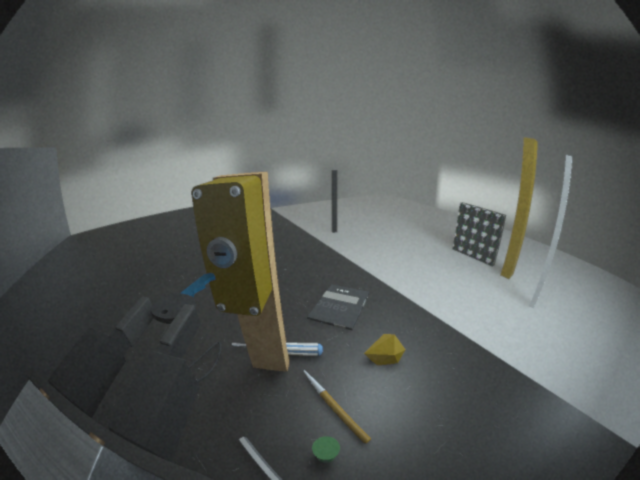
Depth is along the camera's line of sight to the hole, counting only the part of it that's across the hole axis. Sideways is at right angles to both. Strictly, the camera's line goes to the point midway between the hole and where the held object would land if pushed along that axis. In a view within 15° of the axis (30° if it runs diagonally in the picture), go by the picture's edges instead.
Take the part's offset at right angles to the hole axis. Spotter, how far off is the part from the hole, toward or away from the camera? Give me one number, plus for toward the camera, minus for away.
-12.2 mm

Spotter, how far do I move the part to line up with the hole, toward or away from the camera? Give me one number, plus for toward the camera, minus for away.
+12.2 mm

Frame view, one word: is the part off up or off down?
down

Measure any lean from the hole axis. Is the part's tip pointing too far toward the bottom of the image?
Yes

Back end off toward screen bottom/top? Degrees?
Toward screen top, 5.4°

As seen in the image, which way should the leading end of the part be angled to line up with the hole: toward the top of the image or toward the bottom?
top
